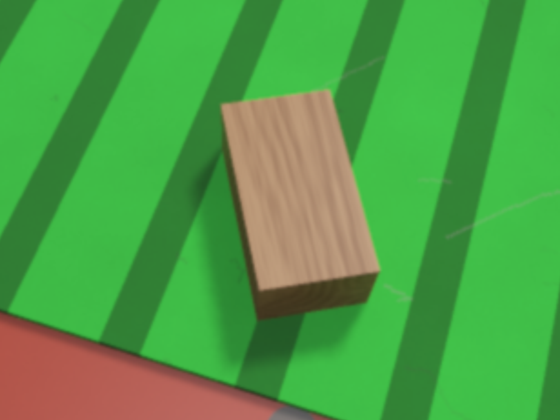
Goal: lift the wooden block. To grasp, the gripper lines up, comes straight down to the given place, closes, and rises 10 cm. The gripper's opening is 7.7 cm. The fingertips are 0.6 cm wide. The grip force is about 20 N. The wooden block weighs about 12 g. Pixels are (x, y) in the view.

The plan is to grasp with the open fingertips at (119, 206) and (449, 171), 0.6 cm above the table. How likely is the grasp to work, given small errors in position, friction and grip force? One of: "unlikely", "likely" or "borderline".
likely
